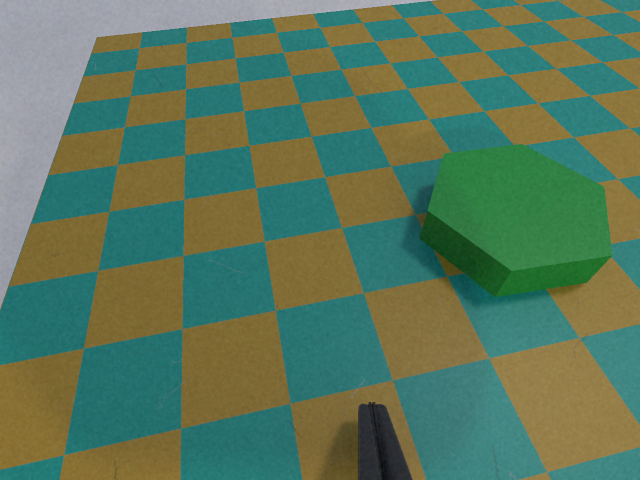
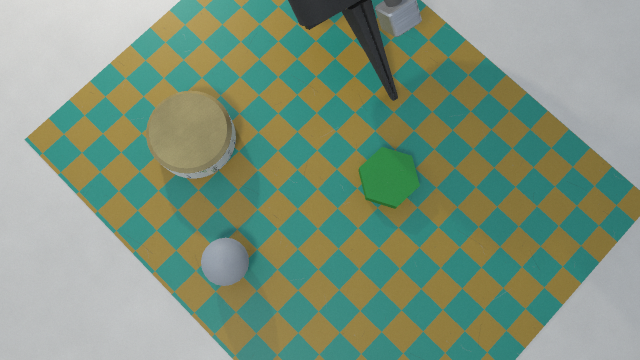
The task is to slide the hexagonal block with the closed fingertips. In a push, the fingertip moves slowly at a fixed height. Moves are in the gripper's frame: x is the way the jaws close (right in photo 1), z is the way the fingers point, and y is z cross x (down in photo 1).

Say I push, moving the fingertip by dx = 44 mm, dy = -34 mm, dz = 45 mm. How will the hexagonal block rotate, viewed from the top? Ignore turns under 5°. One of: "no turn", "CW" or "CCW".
no turn

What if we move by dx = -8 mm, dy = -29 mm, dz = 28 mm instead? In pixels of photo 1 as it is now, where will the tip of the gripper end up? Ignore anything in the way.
(340, 266)
